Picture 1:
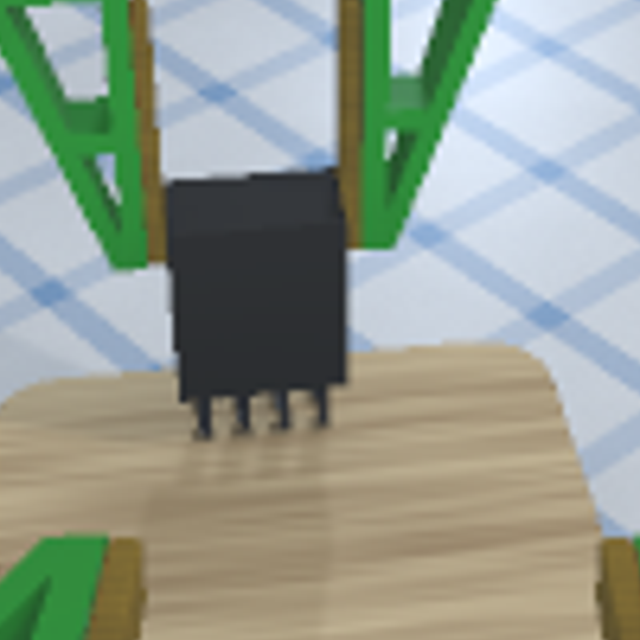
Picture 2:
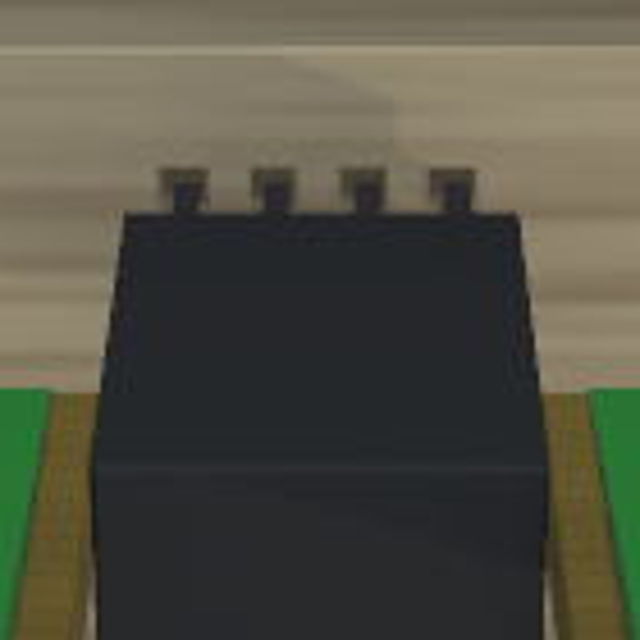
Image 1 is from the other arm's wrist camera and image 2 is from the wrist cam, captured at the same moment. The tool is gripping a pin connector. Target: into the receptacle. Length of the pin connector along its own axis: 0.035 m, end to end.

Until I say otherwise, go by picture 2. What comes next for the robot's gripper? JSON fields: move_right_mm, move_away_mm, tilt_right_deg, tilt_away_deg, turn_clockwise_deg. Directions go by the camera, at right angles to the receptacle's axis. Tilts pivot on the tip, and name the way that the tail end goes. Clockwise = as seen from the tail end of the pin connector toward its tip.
{"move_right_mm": -0.3, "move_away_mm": -0.2, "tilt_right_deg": 0, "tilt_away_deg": 0, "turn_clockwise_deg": 0}
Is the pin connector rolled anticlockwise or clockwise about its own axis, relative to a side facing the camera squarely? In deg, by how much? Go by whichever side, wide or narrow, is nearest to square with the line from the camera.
0 degrees
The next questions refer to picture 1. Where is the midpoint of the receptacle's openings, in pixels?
x=260, y=415
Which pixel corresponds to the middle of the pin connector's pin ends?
x=262, y=414
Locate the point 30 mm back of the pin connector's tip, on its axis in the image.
x=254, y=230
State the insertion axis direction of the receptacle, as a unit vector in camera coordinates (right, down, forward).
[-0.01, 0.74, 0.67]
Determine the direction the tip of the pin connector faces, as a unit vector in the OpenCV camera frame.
[0.00, 0.74, 0.67]
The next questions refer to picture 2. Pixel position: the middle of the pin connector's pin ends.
x=322, y=234
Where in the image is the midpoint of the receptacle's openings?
x=317, y=230
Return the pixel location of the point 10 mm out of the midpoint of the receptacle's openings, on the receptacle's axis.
x=317, y=314
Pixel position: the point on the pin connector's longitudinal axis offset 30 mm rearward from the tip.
x=319, y=516
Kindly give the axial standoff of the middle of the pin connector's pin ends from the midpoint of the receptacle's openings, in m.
0.0002 m
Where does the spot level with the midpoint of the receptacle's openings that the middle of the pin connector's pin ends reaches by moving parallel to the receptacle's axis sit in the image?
x=322, y=233
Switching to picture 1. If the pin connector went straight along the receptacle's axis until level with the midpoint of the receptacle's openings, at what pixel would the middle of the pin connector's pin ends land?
x=262, y=415
